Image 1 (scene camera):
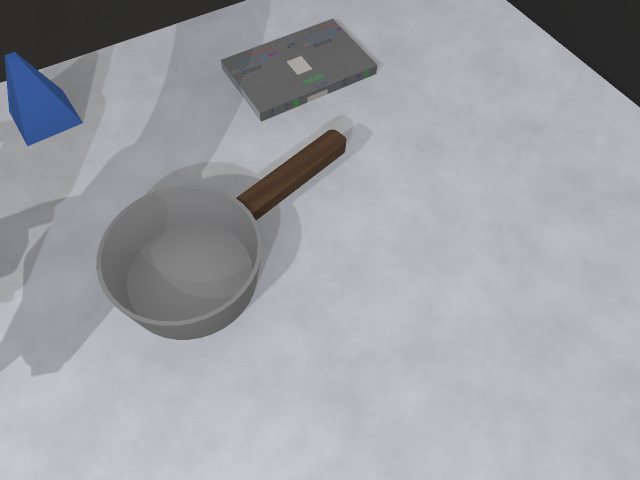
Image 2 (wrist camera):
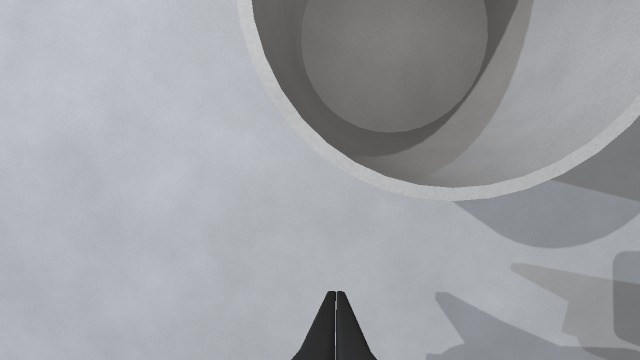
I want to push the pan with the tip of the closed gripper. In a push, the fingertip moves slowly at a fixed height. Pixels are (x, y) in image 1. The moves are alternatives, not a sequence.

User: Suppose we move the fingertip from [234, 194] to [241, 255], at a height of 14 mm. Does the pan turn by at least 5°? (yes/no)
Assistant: yes

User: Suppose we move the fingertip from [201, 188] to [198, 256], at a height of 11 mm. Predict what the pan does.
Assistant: It slides along with almost no turn.

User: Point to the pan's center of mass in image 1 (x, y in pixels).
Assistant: [196, 261]
